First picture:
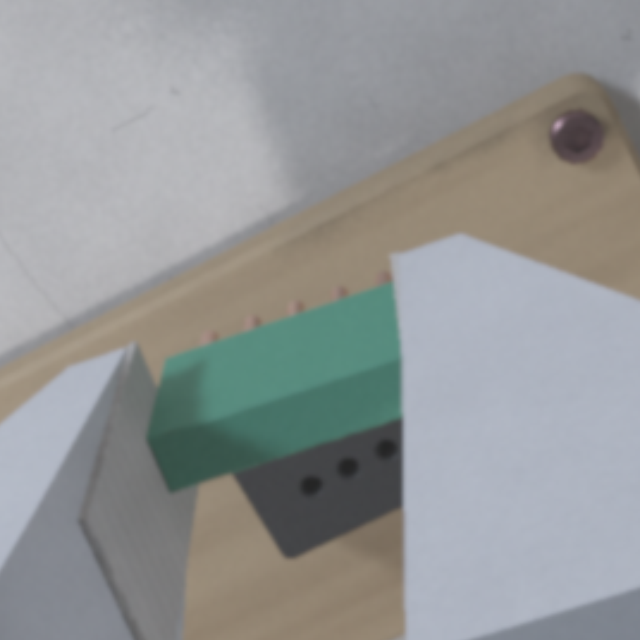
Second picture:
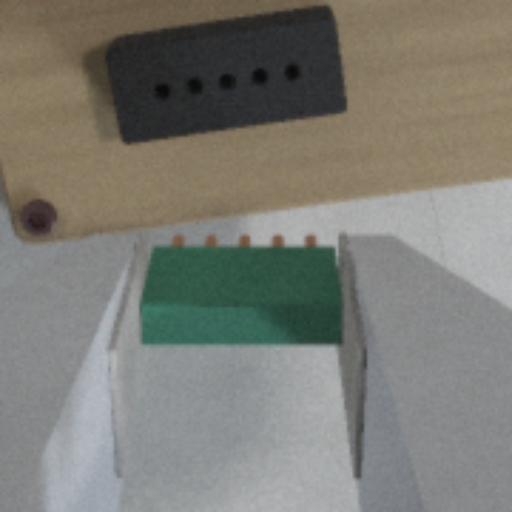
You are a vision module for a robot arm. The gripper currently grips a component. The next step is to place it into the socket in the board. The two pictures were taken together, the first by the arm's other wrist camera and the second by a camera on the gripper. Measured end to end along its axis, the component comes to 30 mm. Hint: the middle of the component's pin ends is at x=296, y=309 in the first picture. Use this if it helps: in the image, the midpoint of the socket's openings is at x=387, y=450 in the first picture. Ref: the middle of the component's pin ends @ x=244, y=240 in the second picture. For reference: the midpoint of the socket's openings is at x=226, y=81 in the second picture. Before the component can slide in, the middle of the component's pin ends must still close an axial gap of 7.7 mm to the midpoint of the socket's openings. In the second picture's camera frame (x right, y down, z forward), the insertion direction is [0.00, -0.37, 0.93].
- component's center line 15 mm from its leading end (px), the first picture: x=293, y=362
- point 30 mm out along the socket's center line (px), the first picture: x=397, y=580
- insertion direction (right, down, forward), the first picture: [0.00, -0.35, 0.94]
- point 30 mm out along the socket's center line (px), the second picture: x=219, y=137
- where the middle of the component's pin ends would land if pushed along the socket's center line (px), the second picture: x=245, y=222
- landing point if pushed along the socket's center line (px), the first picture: x=297, y=285
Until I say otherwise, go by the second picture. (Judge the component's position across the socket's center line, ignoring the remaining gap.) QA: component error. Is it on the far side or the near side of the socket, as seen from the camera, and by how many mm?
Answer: Far side, 23 mm
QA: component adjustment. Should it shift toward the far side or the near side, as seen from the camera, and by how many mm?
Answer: Near side, 23 mm
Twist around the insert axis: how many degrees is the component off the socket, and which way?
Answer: 8.5°, clockwise
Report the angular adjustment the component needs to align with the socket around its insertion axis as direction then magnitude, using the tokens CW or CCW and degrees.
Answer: CCW 8.5
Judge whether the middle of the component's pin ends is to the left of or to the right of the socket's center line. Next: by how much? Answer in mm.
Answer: right, 5 mm
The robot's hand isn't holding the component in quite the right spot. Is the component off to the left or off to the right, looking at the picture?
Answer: It's off to the right.
